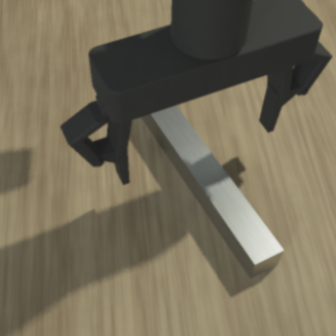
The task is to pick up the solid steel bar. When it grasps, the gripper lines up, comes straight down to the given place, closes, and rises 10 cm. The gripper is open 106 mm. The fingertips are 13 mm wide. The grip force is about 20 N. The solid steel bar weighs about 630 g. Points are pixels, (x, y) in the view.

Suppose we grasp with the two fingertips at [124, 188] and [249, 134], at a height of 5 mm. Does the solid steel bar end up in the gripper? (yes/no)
yes
